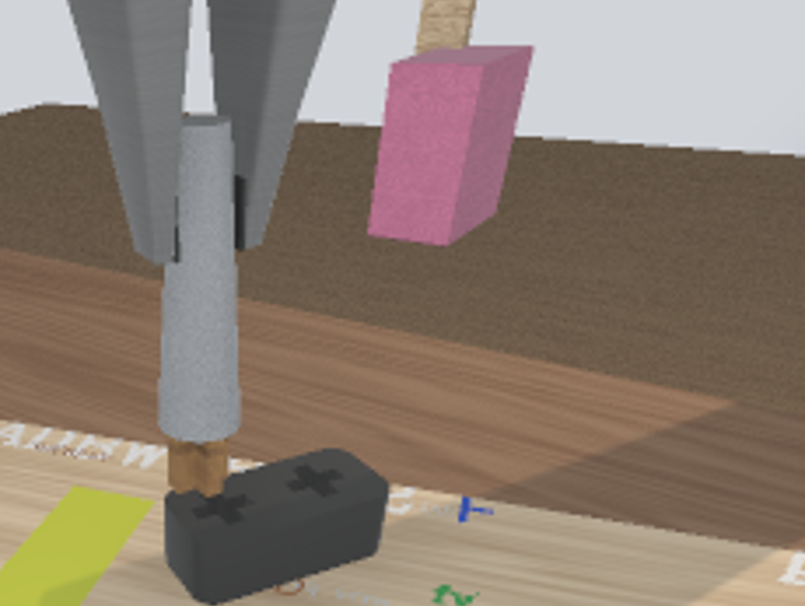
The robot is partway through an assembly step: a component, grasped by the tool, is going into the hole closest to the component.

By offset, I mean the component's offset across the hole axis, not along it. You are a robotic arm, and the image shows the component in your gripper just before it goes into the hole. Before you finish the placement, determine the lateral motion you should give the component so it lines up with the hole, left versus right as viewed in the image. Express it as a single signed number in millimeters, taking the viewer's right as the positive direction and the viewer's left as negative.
+7 mm
